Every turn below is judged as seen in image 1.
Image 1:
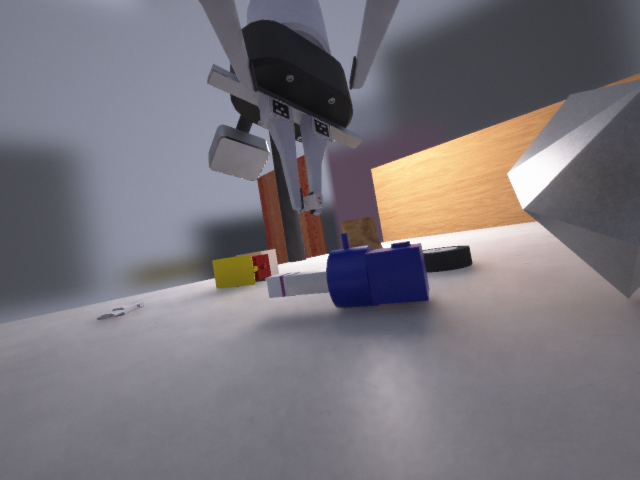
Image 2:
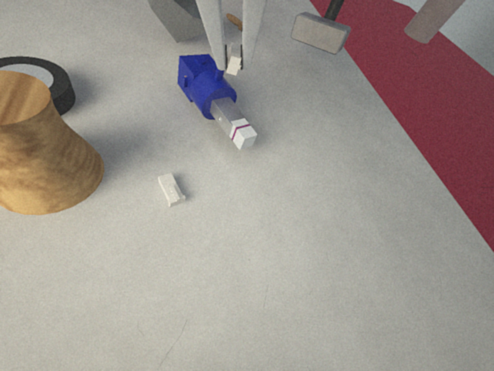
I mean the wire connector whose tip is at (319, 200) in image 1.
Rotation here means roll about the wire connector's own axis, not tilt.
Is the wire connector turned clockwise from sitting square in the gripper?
No
